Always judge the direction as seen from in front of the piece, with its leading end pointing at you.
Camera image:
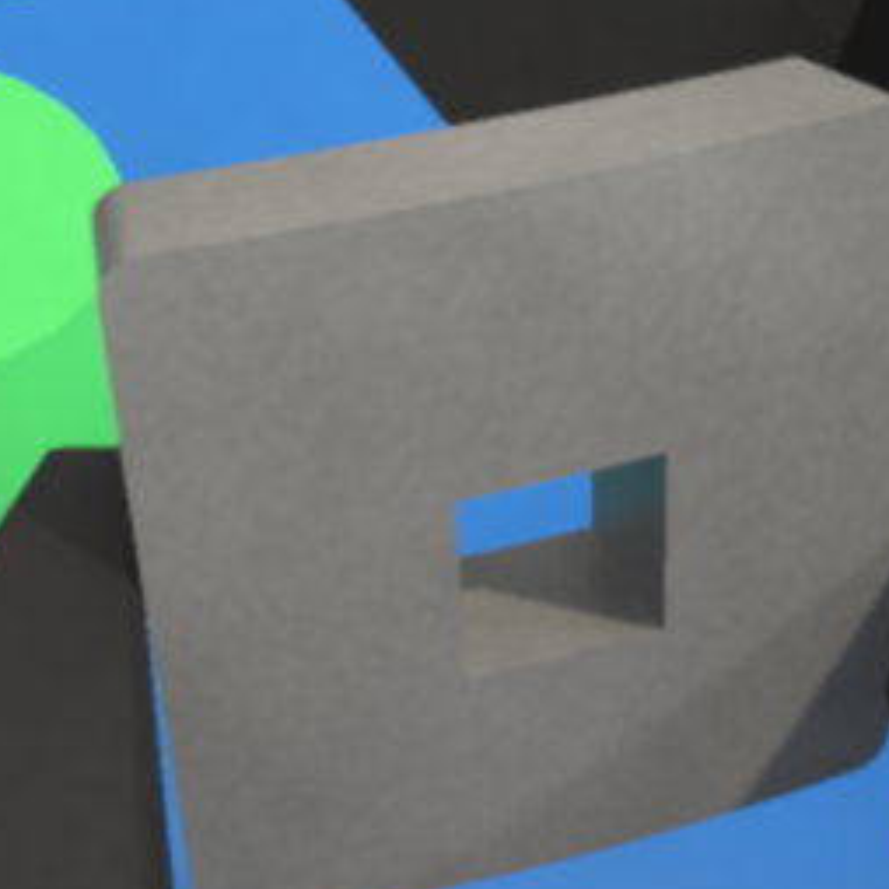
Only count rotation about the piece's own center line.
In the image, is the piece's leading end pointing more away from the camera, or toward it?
away
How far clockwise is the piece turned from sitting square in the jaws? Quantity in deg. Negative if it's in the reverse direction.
+8
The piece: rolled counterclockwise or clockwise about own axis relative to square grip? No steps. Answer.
clockwise
